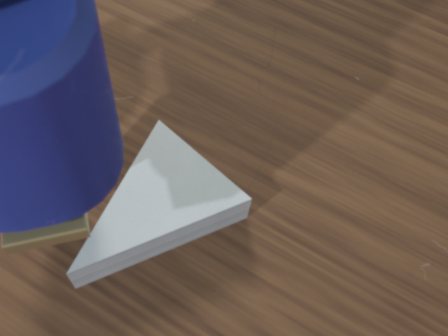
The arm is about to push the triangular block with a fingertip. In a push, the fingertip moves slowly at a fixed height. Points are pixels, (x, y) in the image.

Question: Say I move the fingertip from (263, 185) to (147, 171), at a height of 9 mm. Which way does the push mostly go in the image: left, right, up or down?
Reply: left

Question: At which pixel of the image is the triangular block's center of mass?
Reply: (162, 203)

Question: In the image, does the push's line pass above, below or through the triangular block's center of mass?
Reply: Above it

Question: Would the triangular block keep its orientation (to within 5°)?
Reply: No
